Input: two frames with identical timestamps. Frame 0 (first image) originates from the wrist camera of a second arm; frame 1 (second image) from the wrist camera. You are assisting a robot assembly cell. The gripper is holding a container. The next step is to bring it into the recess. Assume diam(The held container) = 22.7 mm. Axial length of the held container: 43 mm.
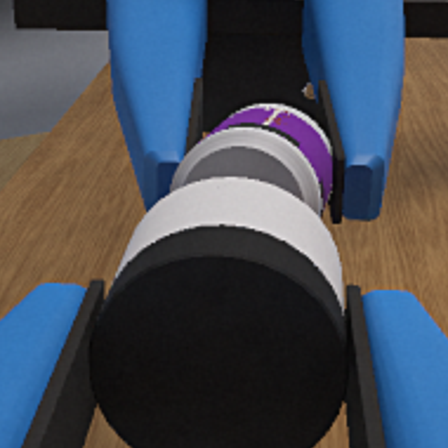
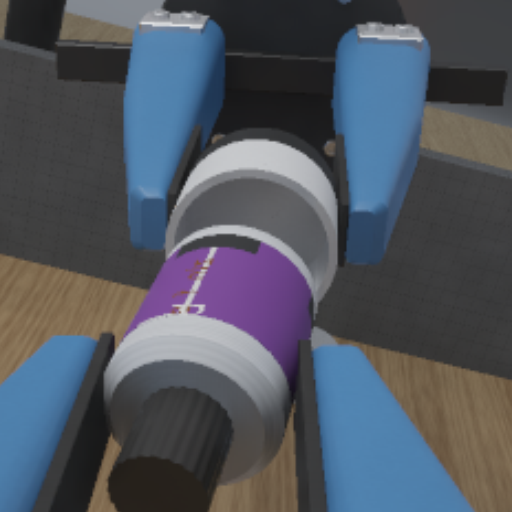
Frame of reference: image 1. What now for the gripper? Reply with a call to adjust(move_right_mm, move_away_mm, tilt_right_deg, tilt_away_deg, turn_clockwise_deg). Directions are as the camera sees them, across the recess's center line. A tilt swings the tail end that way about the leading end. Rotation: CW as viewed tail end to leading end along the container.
adjust(0.4, 2.5, -7, -5, 0)
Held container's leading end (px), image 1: (241, 209)
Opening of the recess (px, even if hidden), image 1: (232, 280)
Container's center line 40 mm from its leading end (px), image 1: (278, 156)
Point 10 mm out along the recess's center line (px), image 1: (237, 250)
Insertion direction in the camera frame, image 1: [-0.04, 0.39, -0.92]
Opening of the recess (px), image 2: (251, 252)
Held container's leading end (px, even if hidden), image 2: (241, 289)
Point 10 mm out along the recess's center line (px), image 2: (245, 277)
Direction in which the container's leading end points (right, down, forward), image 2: [0.19, -0.52, 0.83]
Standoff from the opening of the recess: 19.5 mm
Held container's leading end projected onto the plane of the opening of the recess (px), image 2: (252, 237)
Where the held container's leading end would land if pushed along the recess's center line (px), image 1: (232, 262)
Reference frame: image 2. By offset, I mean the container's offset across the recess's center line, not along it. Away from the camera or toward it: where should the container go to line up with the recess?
Away from it
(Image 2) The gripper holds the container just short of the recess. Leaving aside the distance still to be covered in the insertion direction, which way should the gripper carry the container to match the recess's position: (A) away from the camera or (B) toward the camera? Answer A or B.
A
